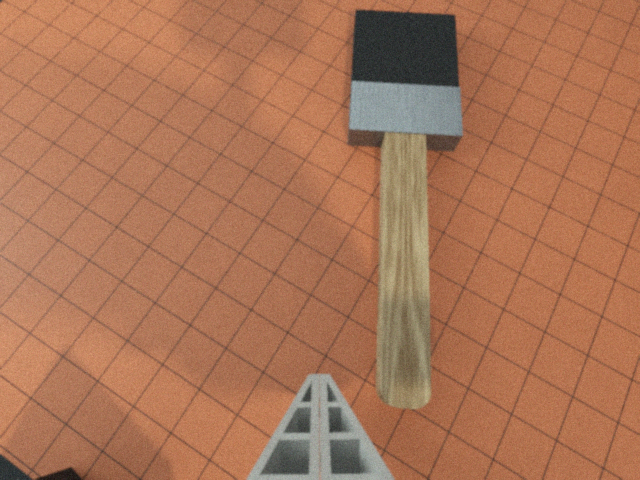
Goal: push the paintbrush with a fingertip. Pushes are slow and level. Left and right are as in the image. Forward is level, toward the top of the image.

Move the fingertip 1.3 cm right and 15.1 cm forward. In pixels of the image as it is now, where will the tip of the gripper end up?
[347, 60]

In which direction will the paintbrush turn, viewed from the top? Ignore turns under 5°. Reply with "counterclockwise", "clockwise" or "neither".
neither
